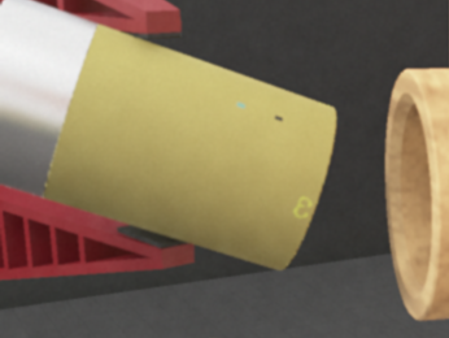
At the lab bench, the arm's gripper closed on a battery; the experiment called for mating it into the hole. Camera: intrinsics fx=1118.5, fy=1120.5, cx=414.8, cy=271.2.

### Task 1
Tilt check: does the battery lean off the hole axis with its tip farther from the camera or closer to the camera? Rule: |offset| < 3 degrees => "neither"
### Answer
farther
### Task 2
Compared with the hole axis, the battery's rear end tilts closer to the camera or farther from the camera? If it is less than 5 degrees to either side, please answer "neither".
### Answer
neither
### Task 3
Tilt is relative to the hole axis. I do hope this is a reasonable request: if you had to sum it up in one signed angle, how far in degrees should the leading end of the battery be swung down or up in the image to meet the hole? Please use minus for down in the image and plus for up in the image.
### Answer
+21°
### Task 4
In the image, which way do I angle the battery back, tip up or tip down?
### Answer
Tip up
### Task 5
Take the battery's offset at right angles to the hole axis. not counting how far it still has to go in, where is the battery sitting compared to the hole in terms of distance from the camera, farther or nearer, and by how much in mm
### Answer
farther, 8 mm
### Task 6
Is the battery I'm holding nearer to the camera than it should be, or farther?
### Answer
It's farther than it should be.
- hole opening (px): [408, 196]
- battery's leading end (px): [306, 189]
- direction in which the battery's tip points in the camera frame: [0.92, 0.29, 0.28]
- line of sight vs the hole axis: 78 degrees
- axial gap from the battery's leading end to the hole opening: 18 mm
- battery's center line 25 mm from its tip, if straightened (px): [174, 195]
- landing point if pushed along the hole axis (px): [400, 185]
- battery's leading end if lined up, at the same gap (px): [312, 200]
